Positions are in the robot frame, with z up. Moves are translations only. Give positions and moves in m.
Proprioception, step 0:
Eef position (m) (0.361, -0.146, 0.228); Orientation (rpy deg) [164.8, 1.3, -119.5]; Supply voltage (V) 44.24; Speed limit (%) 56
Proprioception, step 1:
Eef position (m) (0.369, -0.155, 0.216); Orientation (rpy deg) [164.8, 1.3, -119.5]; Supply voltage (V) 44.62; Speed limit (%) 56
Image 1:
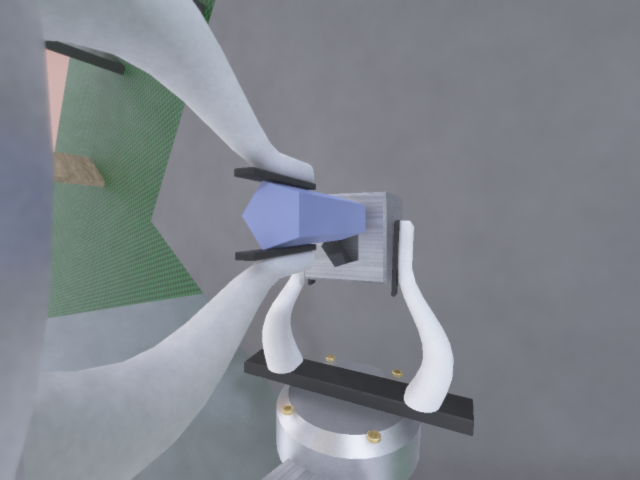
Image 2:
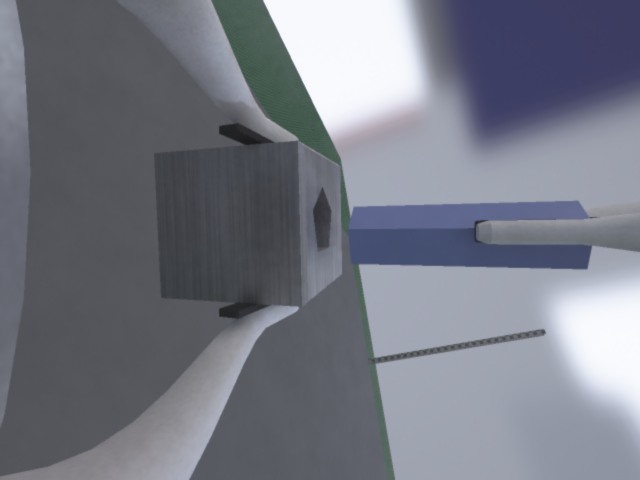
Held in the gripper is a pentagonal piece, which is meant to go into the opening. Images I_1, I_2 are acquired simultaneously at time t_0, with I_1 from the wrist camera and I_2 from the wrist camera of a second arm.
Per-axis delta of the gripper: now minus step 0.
(0.008, -0.009, -0.012)
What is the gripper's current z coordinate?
0.216
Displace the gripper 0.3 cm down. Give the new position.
(0.369, -0.155, 0.213)
